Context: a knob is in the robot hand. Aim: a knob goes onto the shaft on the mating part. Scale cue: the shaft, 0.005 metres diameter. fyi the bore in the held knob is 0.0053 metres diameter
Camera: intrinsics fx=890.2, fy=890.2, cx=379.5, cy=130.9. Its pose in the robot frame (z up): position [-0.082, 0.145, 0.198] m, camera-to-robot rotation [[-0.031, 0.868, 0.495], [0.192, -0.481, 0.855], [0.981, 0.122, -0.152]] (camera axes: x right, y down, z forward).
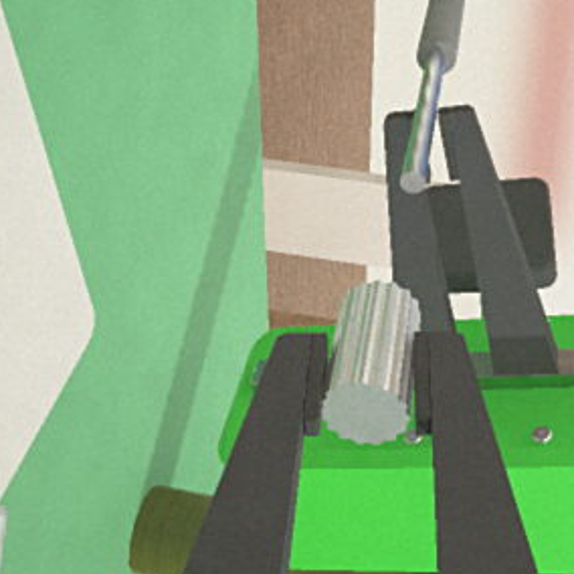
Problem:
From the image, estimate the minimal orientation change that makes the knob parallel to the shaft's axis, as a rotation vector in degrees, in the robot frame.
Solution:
[1, 0, -2]

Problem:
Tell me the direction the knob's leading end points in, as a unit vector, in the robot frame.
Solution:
[-0.04, 1.00, -0.08]

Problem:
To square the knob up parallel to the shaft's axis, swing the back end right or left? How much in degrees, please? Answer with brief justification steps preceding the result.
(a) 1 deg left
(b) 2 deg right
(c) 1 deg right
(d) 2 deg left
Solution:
Leading end at [380, 310]
20 mm back along its center line: [366, 398]
If it were straight, that would be at [364, 394]
The difference has a component of 3.7 px right
At about 6.36 px/mm, that's 3.7 / 6.36 = 0.6 mm
Its back end leans asin(0.6 / 20) = 2° that way, so its leading end points left
Final answer: d

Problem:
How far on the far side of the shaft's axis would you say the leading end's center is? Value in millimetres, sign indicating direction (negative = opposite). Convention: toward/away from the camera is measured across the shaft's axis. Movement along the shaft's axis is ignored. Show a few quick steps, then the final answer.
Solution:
Leading end at [380, 310], shaft at [412, 182]
Gap along the axis ≈ 29.0 mm
Pushed straight on, it lands at [399, 216]
Its miss has a component of 35.8 px away from the camera
Scale that way ≈ 4.1 px/mm
Offset = 35.8 / 4.1 = 8.7 mm
Final answer: 8.7

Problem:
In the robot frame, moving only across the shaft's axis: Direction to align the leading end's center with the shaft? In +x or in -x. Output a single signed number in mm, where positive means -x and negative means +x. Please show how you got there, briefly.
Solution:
Move right ≈ 1.3 mm, along [0.11, 0.06, 0.99]
Move away from the camera ≈ -8.7 mm, along [0.99, -0.01, -0.11]
x: 1.3 × 0.11 + -8.7 × 0.99 = -8.5 mm
Final answer: 8.5

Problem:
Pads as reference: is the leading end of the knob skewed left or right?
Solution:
Right

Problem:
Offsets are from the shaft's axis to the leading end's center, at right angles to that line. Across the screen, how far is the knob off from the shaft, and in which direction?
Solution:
1.3 mm to the left

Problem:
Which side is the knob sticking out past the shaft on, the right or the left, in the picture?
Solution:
left
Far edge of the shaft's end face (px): [410, 193]
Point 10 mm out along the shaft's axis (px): [407, 211]
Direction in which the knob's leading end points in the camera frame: [0.11, -0.52, 0.84]
